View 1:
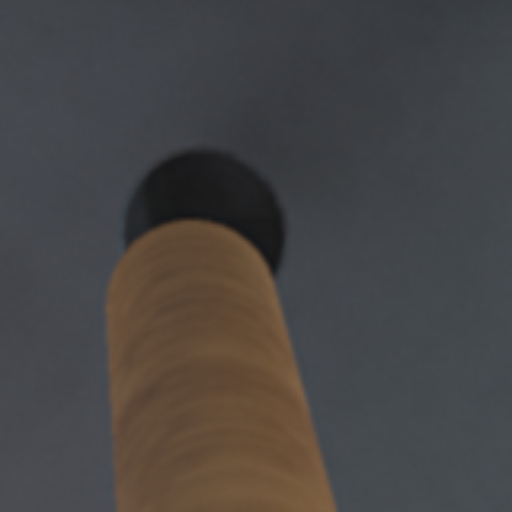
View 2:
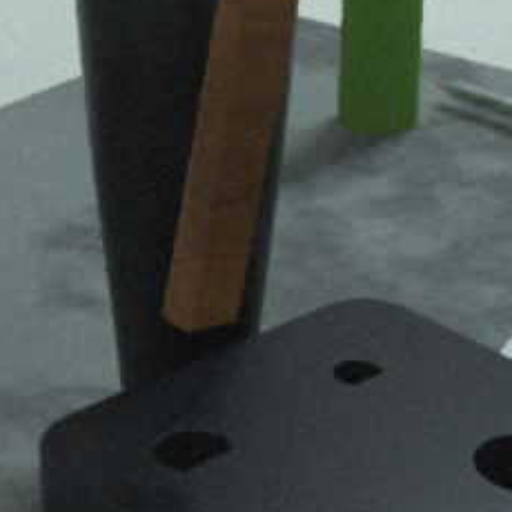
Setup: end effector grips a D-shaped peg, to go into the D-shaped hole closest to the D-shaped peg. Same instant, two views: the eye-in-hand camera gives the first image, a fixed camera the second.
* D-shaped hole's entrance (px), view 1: [203, 238]
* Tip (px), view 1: [191, 308]
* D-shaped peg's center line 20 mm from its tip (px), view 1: [207, 404]
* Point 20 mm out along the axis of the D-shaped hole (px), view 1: [178, 292]
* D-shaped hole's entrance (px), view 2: [192, 448]
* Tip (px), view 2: [199, 317]
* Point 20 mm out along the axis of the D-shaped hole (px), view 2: [192, 347]
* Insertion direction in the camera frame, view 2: [0.01, 0.92, 0.40]
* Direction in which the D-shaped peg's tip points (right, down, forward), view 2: [-0.15, 0.92, 0.36]
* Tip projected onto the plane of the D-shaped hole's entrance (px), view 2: [199, 445]
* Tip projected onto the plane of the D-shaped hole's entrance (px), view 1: [221, 239]

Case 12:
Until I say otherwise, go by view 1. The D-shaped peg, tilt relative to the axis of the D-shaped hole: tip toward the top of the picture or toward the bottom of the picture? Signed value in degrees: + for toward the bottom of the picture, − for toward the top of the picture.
-4

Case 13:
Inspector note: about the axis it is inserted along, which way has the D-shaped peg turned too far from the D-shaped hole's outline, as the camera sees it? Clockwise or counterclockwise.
clockwise

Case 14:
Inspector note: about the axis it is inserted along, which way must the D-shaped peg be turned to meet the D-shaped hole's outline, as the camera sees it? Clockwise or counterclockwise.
counterclockwise

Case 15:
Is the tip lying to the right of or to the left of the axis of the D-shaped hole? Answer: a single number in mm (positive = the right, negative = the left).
+1.5

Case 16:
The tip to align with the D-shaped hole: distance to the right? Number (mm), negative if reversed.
-1.5

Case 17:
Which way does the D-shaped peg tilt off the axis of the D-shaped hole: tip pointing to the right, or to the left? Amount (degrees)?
Left, 8 degrees

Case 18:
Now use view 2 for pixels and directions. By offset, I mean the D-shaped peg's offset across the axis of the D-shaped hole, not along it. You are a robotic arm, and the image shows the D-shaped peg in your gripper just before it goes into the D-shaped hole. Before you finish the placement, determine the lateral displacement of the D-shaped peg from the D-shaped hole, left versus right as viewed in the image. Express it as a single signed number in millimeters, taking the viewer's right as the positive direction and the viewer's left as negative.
+1.2 mm
